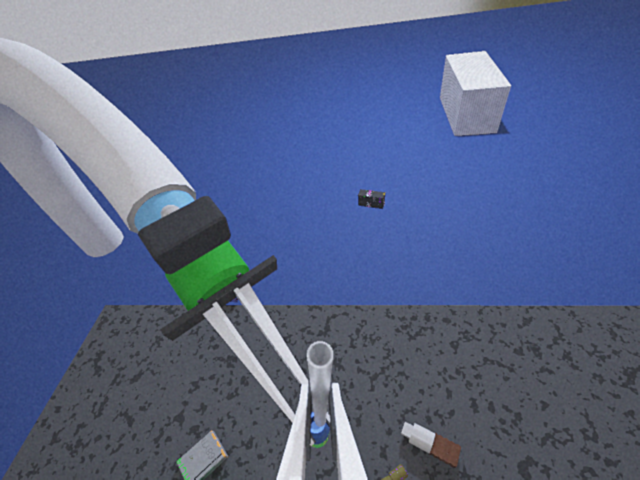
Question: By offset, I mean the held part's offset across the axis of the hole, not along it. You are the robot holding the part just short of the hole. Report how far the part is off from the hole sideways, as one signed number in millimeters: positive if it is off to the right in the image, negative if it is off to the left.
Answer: +3.0 mm
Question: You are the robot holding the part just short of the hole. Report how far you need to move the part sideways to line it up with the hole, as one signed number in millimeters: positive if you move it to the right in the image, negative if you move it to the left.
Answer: -3.0 mm
